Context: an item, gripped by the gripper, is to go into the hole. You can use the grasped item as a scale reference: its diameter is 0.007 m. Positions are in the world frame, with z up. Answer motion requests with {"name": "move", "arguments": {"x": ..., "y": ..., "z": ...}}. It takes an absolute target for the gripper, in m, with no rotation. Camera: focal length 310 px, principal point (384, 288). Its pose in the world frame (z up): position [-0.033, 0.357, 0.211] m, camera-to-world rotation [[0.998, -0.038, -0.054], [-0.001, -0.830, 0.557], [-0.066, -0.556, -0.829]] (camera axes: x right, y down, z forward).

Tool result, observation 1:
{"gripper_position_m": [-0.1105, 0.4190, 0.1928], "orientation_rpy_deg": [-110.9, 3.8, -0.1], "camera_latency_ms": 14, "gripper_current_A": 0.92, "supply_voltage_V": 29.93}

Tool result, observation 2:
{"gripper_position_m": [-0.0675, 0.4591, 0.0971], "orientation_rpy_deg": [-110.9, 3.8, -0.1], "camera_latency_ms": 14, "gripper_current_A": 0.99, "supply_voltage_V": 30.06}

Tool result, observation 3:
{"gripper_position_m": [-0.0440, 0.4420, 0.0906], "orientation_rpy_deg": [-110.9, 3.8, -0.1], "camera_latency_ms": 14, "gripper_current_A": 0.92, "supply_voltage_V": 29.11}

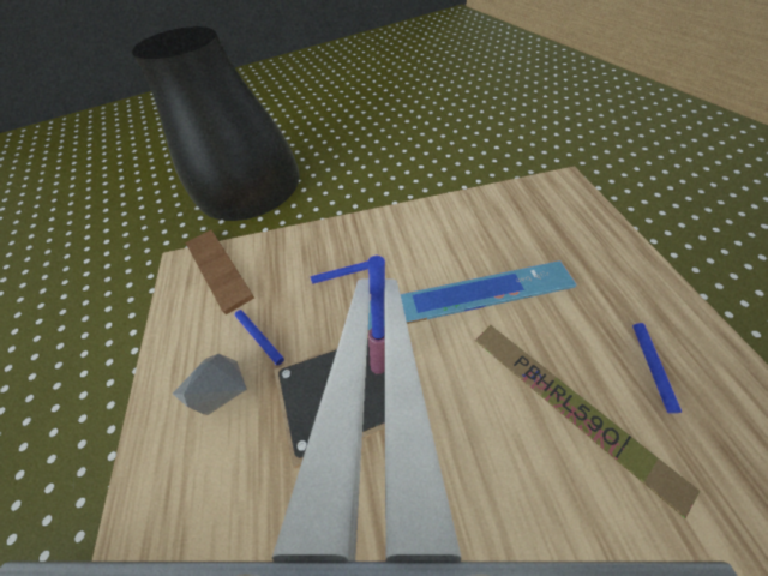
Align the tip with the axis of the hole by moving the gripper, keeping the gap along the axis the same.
{"name": "move", "arguments": {"x": -0.0440, "y": 0.4417, "z": 0.0906}}
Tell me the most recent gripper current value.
0.92 A
